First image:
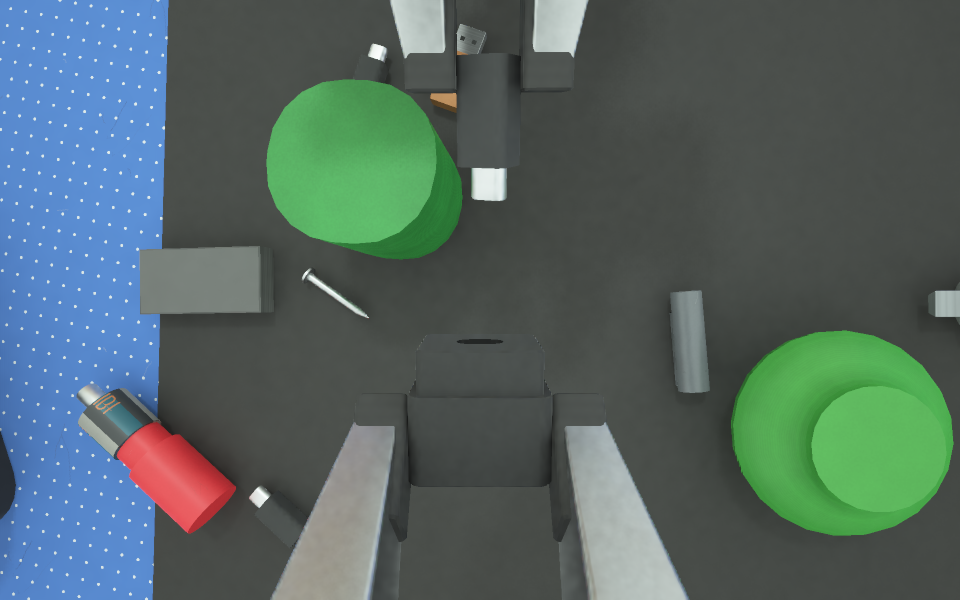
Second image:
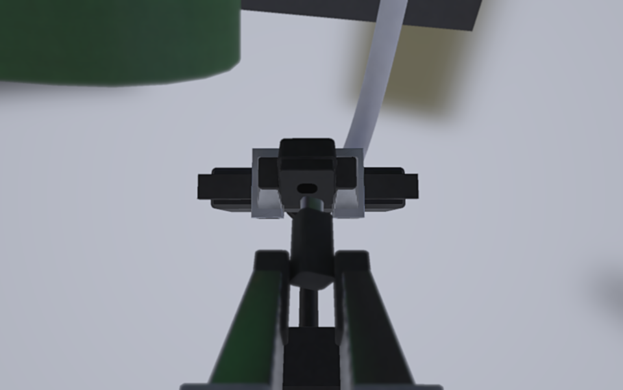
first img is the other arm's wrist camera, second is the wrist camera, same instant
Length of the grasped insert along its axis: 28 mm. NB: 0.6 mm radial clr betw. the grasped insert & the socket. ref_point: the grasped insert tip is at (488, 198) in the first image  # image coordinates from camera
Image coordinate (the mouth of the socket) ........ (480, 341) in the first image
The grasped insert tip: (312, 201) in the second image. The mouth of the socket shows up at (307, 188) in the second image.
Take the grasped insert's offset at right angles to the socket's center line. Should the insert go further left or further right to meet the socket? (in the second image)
left
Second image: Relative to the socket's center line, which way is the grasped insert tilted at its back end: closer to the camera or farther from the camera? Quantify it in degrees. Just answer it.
14° farther
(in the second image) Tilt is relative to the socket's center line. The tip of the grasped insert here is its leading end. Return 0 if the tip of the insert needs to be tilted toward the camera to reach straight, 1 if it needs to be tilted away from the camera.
1
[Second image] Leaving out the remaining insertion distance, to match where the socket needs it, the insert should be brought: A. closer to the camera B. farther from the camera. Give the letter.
B
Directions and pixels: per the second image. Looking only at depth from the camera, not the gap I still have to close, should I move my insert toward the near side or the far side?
Toward the far side.
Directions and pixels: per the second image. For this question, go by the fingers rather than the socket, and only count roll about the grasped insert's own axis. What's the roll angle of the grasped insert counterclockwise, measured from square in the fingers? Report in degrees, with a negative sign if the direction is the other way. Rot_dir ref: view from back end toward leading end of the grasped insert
-26
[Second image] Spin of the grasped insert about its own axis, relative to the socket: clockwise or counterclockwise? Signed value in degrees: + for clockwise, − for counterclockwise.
26
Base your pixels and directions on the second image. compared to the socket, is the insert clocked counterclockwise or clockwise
clockwise
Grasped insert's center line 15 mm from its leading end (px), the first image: (488, 126)
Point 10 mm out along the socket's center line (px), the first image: (480, 289)
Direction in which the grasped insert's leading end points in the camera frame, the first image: [0.01, 0.94, 0.33]
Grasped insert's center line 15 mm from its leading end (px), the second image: (312, 240)
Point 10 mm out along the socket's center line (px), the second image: (307, 203)
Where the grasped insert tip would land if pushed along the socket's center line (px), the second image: (311, 155)
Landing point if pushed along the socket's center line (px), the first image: (488, 329)
